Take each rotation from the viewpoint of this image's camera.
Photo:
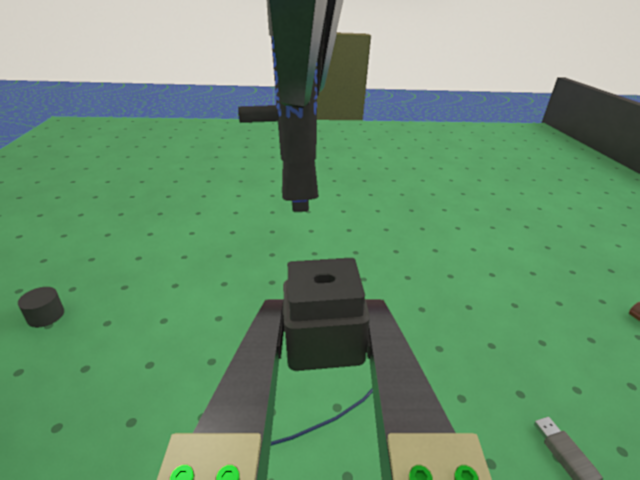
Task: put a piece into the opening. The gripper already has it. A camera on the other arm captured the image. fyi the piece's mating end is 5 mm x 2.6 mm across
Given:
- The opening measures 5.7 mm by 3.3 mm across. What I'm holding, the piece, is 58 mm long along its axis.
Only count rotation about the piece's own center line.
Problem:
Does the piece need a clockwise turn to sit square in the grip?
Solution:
Yes
